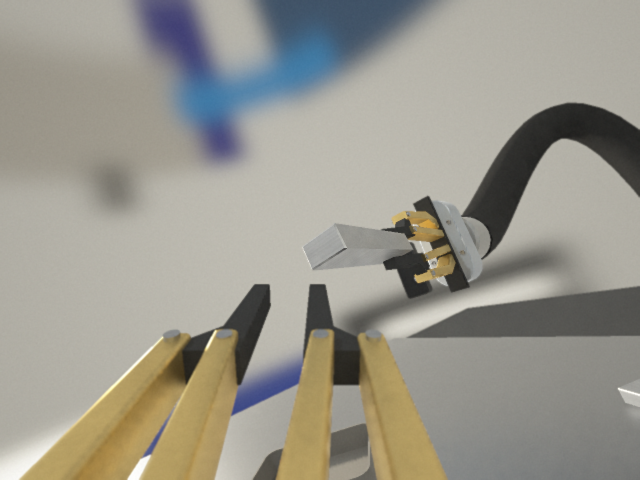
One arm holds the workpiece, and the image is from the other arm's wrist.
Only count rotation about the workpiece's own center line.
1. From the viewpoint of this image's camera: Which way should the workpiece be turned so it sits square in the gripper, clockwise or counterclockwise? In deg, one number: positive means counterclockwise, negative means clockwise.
-7.4
